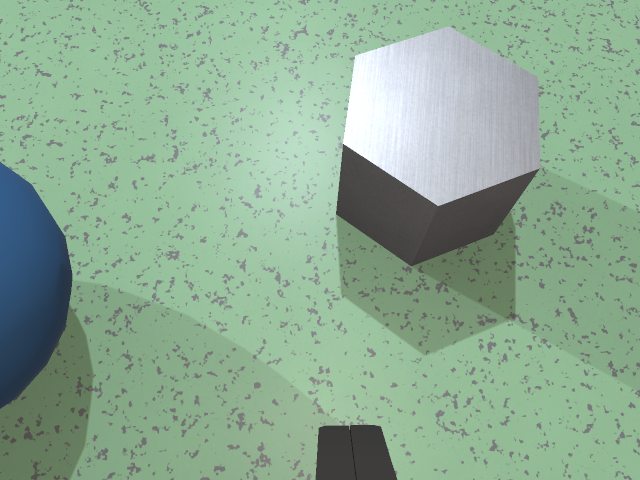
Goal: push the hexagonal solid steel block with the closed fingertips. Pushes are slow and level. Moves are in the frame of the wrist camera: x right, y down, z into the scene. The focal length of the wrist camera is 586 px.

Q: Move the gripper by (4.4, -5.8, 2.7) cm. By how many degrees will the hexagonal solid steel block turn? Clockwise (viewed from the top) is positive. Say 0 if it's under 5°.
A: -22
